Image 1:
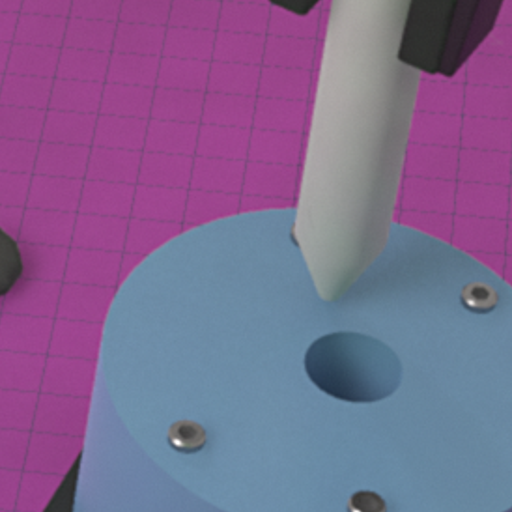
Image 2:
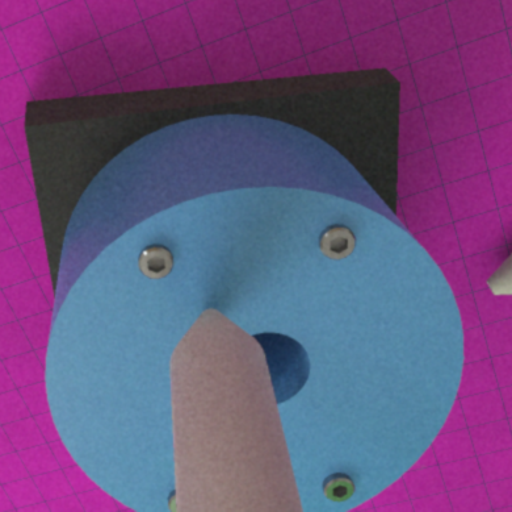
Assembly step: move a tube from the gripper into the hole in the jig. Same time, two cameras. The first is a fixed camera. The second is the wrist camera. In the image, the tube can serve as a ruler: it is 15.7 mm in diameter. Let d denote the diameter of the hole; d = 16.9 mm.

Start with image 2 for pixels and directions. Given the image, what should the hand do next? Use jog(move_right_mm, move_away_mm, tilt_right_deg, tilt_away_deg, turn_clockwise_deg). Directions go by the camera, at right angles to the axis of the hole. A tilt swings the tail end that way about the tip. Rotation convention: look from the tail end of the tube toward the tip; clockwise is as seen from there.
jog(7.3, 14.9, 2, 0, 0)
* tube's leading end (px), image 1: [330, 293]
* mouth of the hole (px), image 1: [353, 366]
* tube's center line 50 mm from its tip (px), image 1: [371, 65]
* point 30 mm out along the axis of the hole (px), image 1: [387, 236]
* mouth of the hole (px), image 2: [265, 370]
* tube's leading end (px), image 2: [210, 317]
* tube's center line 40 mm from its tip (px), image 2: [235, 486]
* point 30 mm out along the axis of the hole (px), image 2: [303, 489]
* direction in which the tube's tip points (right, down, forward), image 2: [0.04, -0.40, 0.91]
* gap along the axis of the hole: 1 mm
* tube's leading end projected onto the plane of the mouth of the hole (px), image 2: [209, 314]
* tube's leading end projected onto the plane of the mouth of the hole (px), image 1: [328, 298]
